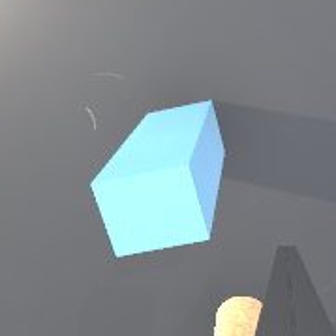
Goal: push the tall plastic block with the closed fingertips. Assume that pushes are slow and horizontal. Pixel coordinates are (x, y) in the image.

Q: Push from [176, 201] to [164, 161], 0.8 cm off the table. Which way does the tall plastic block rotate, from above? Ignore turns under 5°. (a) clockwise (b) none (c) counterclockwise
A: a
